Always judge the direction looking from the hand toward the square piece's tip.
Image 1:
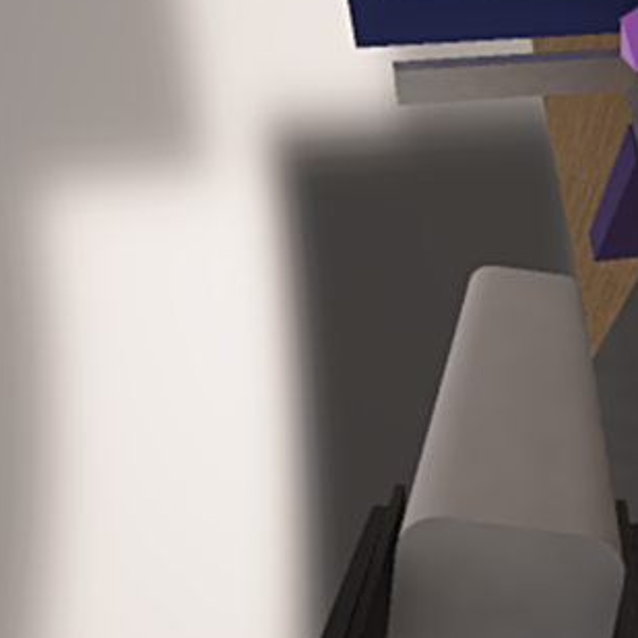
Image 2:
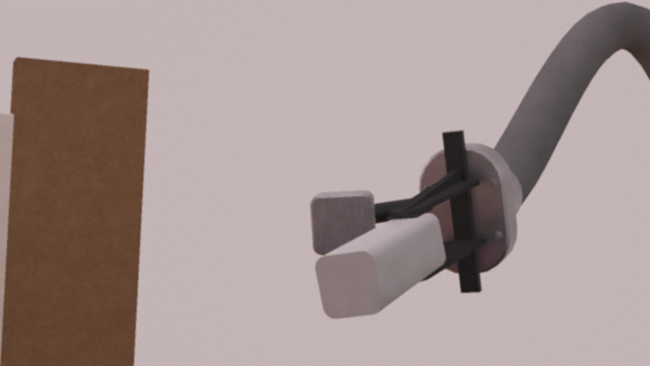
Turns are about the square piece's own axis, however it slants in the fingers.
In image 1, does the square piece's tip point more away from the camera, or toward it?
away

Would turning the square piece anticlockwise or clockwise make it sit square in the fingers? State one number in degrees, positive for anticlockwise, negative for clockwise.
4

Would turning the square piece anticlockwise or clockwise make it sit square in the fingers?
anticlockwise
